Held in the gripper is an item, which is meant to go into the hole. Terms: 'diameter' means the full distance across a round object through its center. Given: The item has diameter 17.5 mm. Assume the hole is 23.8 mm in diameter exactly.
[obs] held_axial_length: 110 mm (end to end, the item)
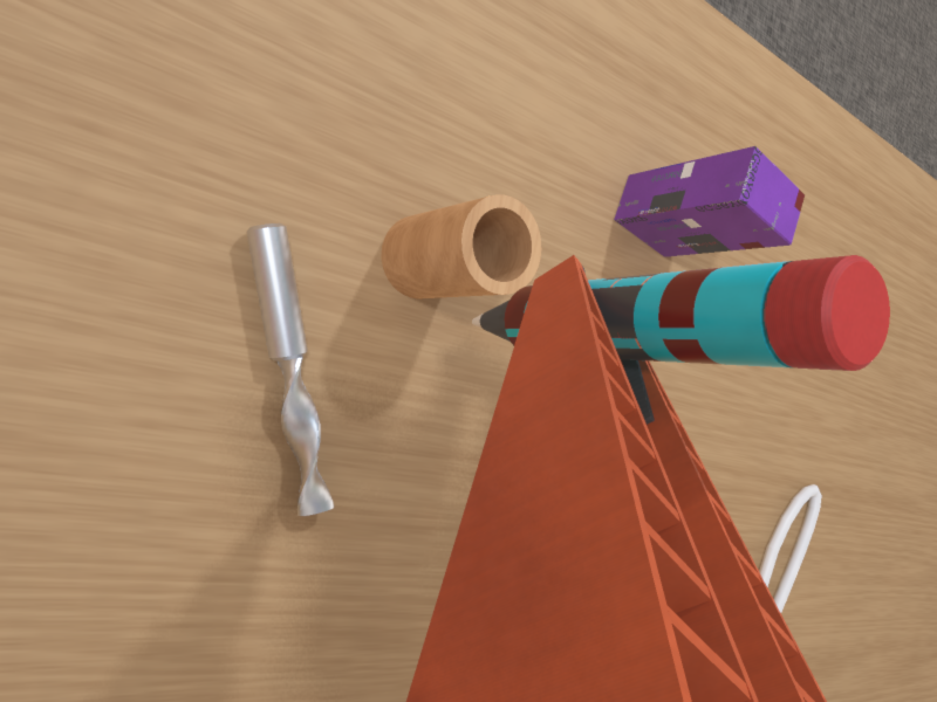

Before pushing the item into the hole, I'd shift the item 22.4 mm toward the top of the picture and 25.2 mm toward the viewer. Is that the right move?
No. That move goes the wrong way. Swing the item's rear end 3° away from the viewer, pivoting on its leading end. Move the item 22.4 mm toward the top of the picture and 25.2 mm away from the viewer. Then slide it straight in.
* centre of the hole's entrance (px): x=503, y=244
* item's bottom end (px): x=474, y=321
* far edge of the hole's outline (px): x=531, y=243
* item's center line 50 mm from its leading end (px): x=591, y=319
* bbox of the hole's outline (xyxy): [472, 207, 531, 281]
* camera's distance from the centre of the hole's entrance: 22.8 cm
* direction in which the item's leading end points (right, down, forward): [-0.52, -0.02, 0.85]
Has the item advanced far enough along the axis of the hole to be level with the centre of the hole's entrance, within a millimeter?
no
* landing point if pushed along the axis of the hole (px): x=442, y=321
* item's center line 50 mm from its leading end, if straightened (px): x=599, y=322
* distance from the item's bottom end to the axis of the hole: 33.7 mm
